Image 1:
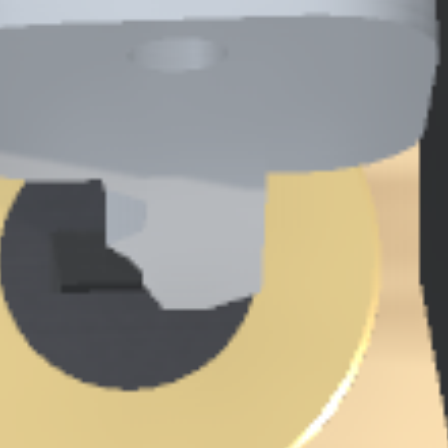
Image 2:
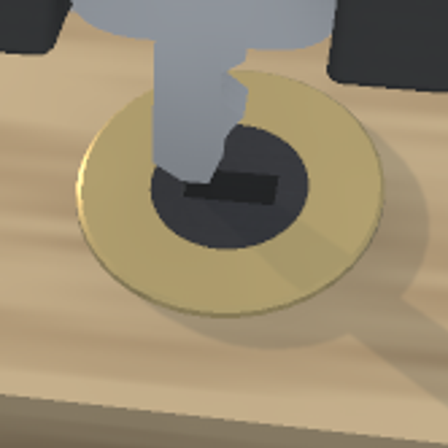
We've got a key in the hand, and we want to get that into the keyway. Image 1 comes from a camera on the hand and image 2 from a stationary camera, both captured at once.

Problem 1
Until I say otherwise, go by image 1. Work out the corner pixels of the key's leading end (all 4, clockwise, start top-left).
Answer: (163, 258), (207, 257), (209, 308), (164, 310)
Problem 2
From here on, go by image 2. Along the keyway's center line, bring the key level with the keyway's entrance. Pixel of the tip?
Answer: (197, 170)
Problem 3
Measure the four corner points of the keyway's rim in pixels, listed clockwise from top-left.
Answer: (185, 167), (279, 175), (273, 205), (179, 197)
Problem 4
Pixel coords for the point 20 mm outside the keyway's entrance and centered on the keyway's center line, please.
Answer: (237, 45)
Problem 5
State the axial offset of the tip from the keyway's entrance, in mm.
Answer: 0.4
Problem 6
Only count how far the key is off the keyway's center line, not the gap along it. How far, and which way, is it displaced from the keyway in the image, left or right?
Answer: 2.8 mm left
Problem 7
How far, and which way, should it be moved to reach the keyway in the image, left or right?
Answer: 2.8 mm right
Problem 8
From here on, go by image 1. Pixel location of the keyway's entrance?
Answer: (128, 260)
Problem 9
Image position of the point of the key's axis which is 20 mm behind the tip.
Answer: (182, 172)
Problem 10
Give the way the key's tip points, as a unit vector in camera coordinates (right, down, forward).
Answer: [0.00, 0.33, 0.95]
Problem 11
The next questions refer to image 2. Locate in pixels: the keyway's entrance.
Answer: (229, 186)
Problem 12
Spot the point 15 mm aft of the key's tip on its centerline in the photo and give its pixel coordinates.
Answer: (201, 86)
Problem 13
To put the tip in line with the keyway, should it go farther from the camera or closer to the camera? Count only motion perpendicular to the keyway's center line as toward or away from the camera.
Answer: closer
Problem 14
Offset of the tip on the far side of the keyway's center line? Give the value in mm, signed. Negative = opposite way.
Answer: +1.7
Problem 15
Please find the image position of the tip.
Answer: (197, 168)
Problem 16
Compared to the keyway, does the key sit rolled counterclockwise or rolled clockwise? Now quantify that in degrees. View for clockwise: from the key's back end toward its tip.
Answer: 0.0°
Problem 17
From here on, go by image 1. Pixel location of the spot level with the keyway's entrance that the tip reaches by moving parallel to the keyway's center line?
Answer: (185, 284)
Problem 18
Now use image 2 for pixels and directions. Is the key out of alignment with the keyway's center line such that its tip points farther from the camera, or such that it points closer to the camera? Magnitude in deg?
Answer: 8.9° farther
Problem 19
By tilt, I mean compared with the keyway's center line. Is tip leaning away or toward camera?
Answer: away
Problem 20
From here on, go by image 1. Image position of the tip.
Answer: (186, 283)
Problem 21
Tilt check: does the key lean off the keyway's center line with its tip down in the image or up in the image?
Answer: down
